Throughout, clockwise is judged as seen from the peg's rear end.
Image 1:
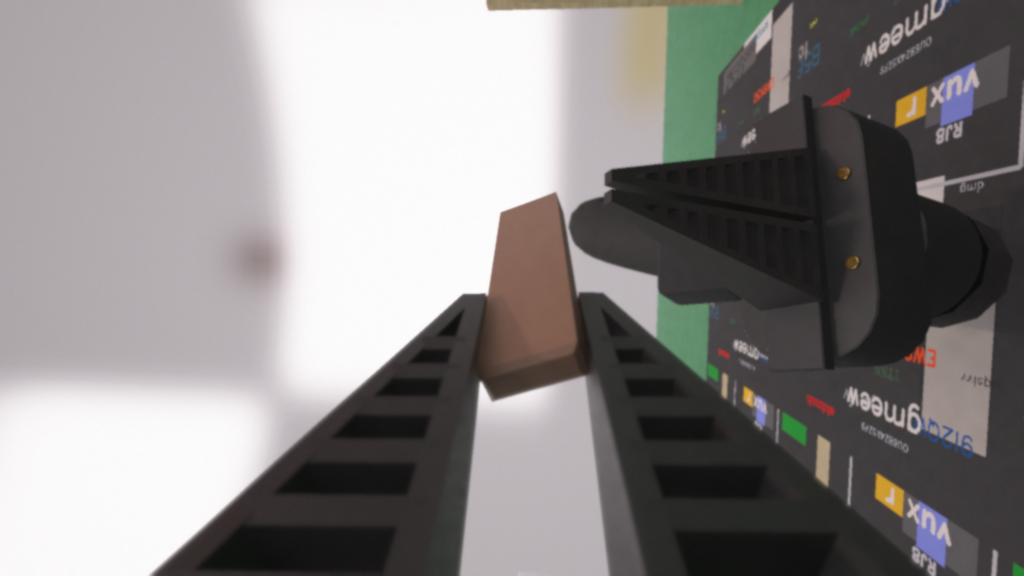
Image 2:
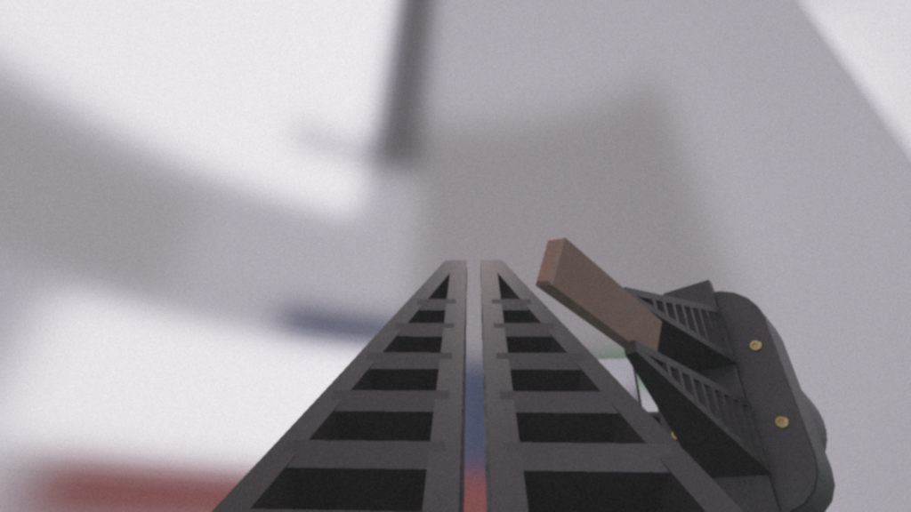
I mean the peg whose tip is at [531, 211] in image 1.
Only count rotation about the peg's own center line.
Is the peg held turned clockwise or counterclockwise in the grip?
Counterclockwise
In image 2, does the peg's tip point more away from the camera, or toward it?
Toward
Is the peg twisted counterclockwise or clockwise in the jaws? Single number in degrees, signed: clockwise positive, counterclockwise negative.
-20
